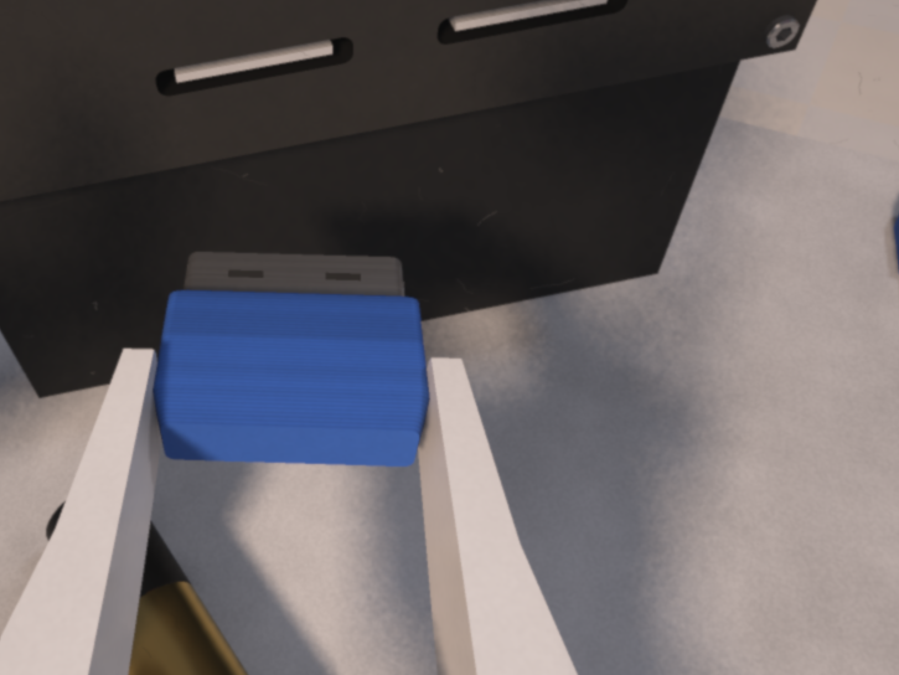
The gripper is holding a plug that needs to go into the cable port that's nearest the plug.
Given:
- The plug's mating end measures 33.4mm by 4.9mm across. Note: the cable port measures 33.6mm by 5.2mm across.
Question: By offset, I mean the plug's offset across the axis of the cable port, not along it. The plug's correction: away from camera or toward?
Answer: Toward the camera.
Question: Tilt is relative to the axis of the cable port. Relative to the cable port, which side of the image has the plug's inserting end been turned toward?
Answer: Right
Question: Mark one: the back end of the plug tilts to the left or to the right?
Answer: left
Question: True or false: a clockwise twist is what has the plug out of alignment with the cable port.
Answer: True
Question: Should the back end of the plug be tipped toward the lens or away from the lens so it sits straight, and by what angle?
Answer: Away from the lens, 6°
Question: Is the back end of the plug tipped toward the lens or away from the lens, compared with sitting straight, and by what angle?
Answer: Toward the lens, 6°
